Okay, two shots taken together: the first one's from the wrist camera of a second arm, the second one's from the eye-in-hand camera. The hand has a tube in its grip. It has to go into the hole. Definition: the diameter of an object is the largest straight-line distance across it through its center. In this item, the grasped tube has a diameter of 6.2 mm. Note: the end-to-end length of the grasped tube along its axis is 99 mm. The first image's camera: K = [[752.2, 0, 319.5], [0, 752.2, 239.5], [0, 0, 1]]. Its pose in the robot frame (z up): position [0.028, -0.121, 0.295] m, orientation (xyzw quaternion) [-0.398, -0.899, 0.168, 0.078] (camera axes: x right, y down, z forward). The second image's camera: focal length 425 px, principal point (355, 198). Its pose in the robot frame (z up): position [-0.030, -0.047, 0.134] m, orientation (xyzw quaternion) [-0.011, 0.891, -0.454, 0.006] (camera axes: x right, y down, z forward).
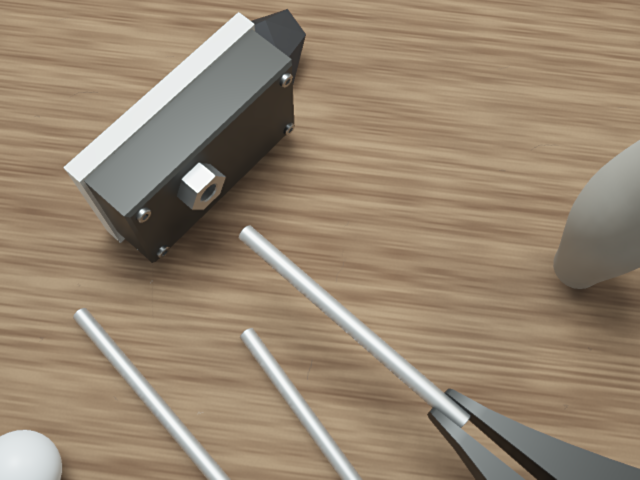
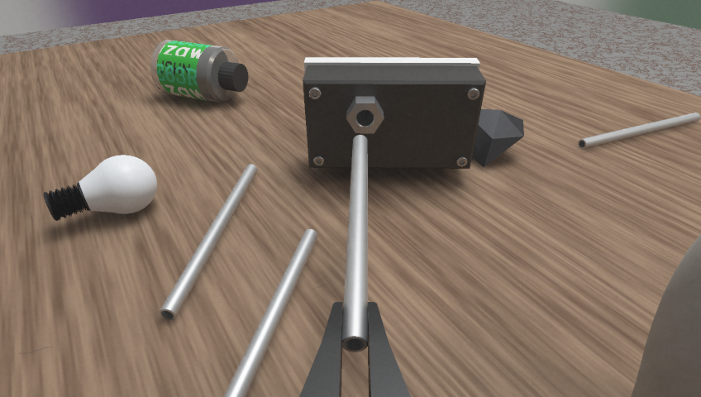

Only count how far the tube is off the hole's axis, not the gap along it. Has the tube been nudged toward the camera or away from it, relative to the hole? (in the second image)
Away from it
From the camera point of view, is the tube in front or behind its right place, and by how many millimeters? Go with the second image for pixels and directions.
Behind, 1 mm
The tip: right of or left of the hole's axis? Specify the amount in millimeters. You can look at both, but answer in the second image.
2 mm left
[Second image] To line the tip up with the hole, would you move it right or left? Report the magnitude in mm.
2 mm right
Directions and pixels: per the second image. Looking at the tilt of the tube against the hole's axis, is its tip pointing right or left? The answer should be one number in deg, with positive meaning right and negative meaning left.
0.7
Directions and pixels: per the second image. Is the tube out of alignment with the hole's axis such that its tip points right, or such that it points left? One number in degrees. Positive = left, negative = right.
-0.7
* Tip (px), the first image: (244, 232)
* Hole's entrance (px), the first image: (209, 193)
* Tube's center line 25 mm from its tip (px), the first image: (296, 277)
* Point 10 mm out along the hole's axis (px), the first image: (229, 210)
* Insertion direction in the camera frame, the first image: [-0.75, -0.62, 0.24]
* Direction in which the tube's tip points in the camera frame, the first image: [-0.74, -0.63, 0.24]
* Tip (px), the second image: (360, 141)
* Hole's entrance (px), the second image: (365, 118)
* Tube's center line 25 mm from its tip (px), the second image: (359, 173)
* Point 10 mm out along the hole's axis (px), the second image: (365, 128)
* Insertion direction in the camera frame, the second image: [0.01, -0.59, 0.81]
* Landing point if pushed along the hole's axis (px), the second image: (360, 120)
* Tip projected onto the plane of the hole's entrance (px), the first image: (205, 198)
